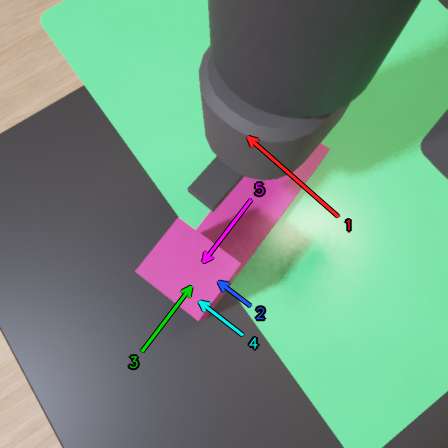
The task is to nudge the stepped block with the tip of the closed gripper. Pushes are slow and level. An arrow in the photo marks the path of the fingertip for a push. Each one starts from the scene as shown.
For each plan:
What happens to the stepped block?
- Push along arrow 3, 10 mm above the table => It slides along with almost no turn.
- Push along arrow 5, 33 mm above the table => It slides along with almost no turn.
